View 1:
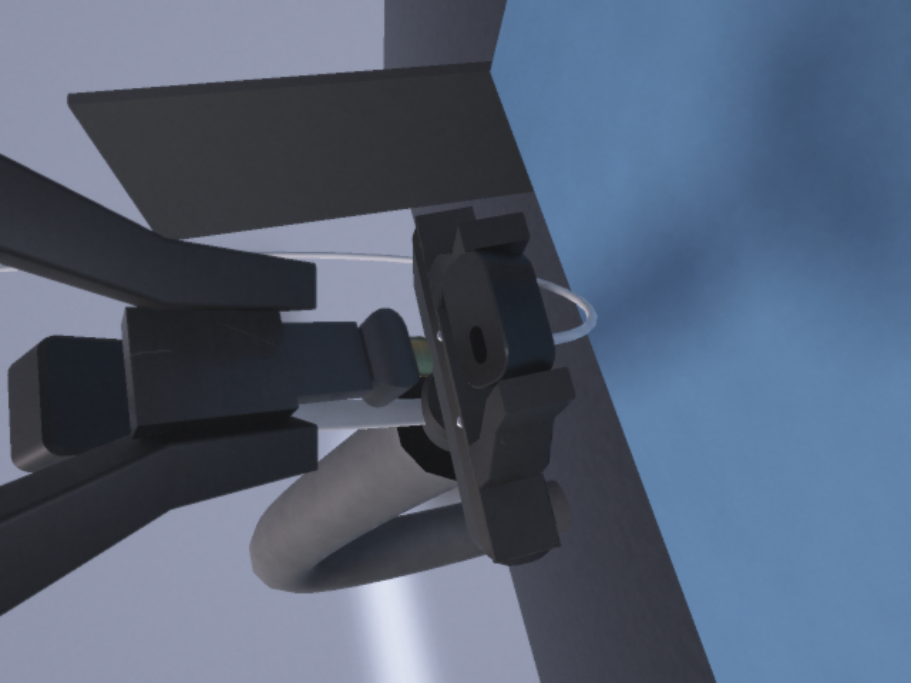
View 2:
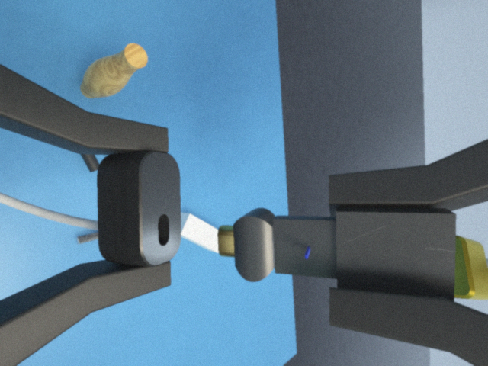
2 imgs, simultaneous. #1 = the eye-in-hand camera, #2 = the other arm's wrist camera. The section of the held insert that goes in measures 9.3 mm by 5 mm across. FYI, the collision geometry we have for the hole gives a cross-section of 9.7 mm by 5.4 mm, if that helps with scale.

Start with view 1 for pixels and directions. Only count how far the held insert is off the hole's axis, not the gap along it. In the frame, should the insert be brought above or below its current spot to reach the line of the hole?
Above

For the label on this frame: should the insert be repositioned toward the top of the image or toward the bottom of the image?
Top

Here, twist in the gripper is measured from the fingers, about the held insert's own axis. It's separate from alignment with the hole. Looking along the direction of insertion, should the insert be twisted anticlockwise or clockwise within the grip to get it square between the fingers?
clockwise

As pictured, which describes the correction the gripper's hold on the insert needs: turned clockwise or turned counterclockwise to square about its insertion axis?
It needs to be turned clockwise.

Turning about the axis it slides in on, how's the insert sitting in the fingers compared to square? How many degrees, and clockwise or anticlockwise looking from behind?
26 degrees anticlockwise

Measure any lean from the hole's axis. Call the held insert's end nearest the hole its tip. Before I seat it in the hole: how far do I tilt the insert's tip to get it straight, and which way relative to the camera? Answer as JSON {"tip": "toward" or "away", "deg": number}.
{"tip": "toward", "deg": 3}

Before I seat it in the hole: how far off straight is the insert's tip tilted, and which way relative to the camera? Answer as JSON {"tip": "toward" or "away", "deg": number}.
{"tip": "away", "deg": 3}

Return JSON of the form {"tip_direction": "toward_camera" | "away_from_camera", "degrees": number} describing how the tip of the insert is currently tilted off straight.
{"tip_direction": "away_from_camera", "degrees": 3}

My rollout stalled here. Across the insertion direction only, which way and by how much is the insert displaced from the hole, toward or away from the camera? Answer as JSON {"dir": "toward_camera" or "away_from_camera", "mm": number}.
{"dir": "toward_camera", "mm": 4}

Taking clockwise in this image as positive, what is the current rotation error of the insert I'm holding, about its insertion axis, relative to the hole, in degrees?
-5°

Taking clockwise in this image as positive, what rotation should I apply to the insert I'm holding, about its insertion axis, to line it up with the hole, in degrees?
+5°
